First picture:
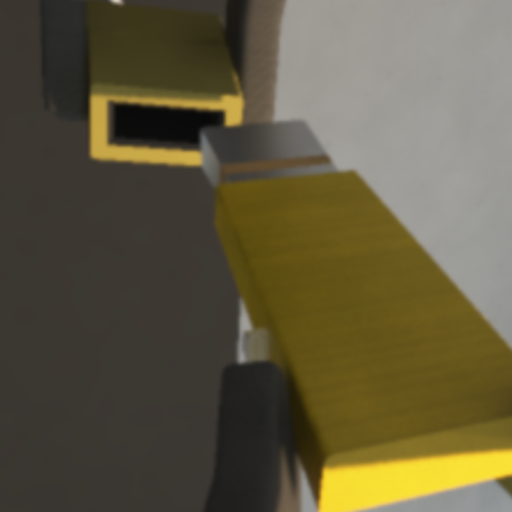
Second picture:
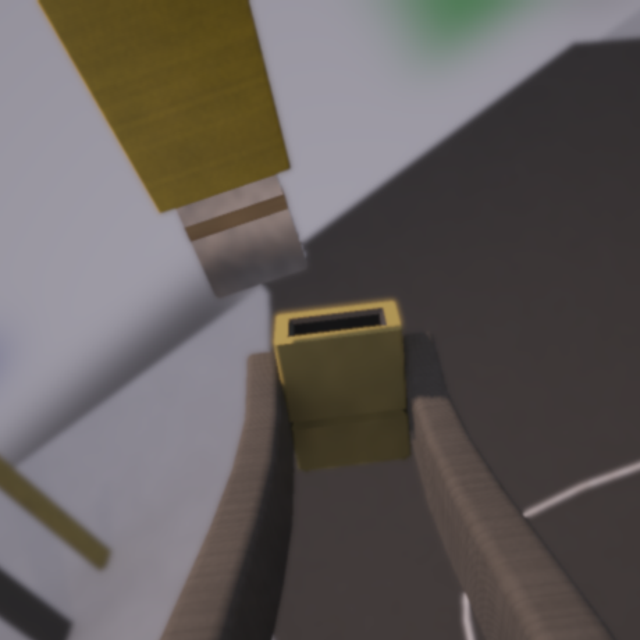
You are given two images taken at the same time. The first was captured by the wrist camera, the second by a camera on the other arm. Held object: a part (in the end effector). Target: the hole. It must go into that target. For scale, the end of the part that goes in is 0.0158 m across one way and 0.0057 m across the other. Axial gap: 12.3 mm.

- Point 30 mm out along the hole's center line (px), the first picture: [186, 240]
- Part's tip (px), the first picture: [251, 140]
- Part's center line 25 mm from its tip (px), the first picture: [310, 237]
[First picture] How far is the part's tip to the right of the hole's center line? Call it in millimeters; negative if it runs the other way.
12
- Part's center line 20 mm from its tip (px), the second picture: [213, 156]
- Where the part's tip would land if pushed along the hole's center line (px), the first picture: [240, 98]
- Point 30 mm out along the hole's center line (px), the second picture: [313, 148]
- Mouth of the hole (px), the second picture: [336, 321]
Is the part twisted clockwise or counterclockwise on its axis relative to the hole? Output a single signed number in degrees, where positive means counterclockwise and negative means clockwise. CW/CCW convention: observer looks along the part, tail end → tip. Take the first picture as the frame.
4.1
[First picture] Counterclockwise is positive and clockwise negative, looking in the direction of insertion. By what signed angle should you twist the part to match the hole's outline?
-4.1°
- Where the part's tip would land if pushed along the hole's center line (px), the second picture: [275, 344]
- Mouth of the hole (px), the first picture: [166, 127]
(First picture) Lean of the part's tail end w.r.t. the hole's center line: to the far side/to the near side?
Far side
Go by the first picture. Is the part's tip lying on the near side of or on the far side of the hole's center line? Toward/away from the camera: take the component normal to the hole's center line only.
Near side
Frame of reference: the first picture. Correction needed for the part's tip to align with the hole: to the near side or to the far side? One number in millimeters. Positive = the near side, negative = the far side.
-3
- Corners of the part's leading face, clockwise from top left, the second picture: [220, 286], [305, 257], [307, 269], [218, 299]
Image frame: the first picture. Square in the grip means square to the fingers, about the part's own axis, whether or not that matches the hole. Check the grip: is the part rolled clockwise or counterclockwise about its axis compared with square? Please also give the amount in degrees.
Clockwise, 14.4 degrees
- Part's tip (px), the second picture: [262, 278]
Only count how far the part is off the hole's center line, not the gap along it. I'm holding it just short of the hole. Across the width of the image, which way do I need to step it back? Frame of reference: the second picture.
To the right.
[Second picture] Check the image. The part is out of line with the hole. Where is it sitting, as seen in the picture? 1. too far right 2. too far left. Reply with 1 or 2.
2
